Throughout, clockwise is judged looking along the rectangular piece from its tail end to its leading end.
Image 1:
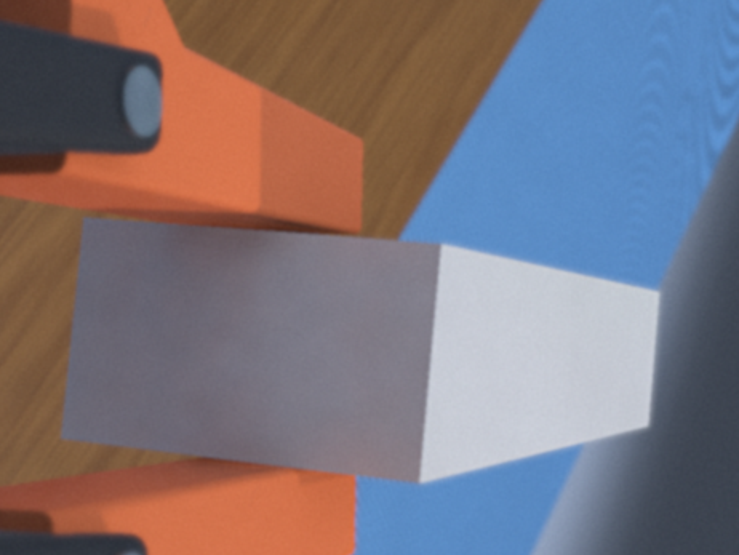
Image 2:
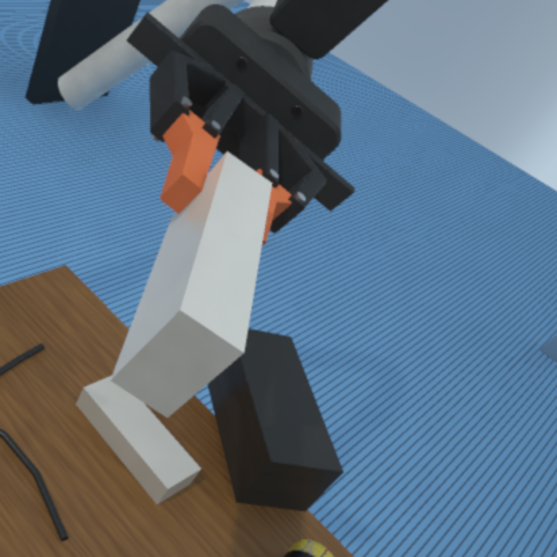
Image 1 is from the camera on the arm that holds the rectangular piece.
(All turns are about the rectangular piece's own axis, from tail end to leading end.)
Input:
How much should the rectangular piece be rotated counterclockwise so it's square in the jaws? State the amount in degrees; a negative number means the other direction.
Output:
4
